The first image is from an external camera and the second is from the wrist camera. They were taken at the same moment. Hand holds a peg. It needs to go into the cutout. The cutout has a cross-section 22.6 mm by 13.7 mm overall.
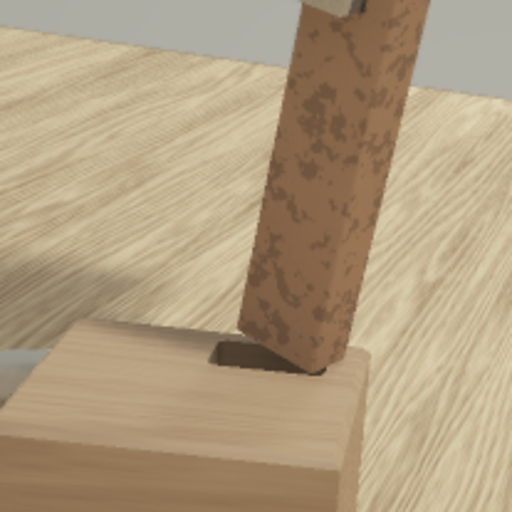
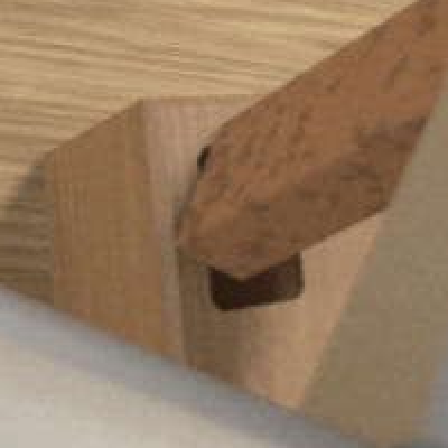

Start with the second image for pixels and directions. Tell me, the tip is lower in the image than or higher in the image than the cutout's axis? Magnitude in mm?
Higher, 3.9 mm
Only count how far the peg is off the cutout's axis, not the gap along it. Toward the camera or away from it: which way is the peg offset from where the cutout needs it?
Toward
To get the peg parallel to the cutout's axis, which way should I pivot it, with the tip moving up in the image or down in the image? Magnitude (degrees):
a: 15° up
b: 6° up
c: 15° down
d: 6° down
b
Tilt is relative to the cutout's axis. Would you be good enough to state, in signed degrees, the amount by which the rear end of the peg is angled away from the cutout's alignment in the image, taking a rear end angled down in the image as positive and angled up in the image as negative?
-6°
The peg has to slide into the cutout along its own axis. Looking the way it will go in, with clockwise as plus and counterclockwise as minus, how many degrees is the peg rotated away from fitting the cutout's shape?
+31°
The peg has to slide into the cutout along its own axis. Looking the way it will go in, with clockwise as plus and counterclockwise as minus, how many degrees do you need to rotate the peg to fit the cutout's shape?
-31°
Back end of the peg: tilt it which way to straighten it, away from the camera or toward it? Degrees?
Toward the camera, 10°
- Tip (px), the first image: [290, 342]
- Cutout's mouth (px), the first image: [270, 357]
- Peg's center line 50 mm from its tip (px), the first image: [342, 110]
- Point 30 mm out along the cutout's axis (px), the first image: [280, 210]
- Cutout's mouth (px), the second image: [251, 223]
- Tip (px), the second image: [233, 199]
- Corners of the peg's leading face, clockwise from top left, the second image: [222, 121], [287, 157], [245, 282], [173, 247]
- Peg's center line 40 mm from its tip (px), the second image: [416, 96]
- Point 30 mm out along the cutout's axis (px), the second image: [360, 189]
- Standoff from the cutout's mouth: 2.3 mm
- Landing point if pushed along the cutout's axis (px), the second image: [226, 202]
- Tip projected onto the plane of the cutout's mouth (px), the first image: [289, 353]
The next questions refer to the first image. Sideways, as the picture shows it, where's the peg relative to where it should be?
Too far right
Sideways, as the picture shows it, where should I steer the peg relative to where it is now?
Further left
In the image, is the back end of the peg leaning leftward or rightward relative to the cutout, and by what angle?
Rightward, 7°
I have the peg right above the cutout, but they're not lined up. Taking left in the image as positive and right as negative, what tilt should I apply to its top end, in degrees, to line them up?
7°
